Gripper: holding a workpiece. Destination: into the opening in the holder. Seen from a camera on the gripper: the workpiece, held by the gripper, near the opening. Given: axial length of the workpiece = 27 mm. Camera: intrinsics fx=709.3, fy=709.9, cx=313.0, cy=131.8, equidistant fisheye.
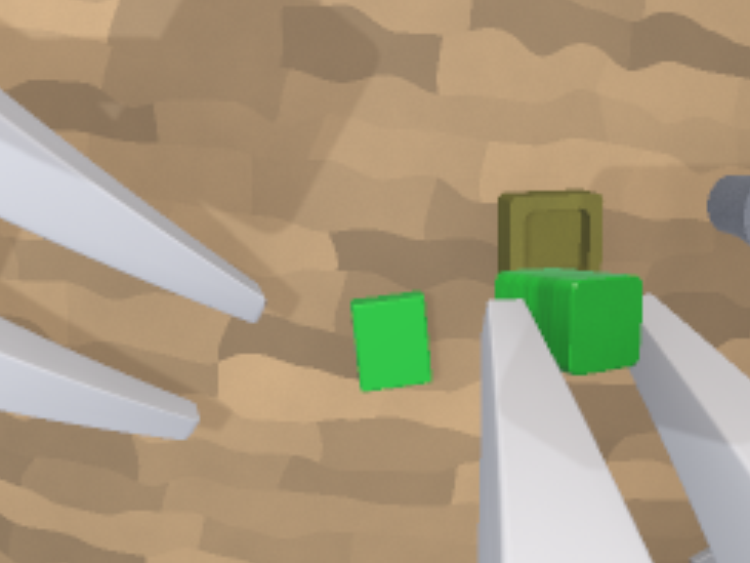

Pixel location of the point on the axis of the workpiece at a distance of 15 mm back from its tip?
[569, 317]

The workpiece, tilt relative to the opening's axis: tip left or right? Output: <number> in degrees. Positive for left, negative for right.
+15

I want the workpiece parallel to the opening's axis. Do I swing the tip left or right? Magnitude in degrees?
15° right

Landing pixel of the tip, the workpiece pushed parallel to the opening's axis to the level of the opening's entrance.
[490, 278]

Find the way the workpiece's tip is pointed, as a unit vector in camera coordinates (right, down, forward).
[-0.28, 0.11, 0.95]

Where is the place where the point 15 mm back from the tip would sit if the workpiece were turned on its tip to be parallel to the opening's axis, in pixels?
[551, 328]

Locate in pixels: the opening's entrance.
[557, 244]

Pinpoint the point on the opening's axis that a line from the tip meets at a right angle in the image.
[607, 268]

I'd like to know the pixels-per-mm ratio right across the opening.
3.5

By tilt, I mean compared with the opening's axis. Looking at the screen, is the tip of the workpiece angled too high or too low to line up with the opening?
Too low

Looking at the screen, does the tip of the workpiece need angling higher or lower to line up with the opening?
Higher

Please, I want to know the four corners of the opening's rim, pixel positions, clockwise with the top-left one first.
[524, 211], [590, 207], [588, 276], [523, 281]

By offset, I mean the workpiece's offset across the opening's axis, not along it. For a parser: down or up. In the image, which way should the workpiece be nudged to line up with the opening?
up

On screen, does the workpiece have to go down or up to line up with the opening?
Up

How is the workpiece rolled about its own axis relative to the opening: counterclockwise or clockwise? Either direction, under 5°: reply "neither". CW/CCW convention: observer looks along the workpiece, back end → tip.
neither

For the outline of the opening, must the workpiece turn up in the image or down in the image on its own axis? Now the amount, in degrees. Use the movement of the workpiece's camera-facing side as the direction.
3° down

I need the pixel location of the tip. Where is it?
[528, 309]
